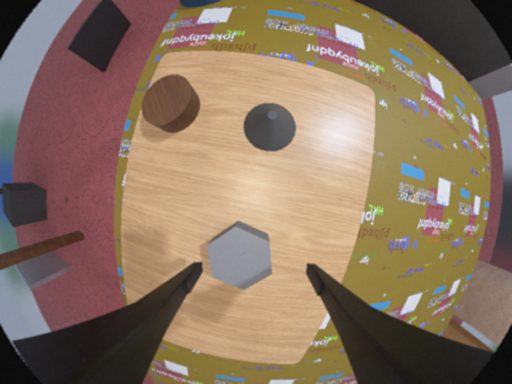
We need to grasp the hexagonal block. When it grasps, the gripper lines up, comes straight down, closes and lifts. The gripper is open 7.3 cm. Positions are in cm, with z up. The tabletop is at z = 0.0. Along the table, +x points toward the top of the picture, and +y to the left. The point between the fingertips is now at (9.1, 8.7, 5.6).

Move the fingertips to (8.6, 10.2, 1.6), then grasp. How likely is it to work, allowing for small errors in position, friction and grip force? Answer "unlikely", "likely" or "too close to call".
likely

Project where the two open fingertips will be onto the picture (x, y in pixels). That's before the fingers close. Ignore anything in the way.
(200, 251) and (278, 253)

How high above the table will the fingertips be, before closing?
1.6 cm
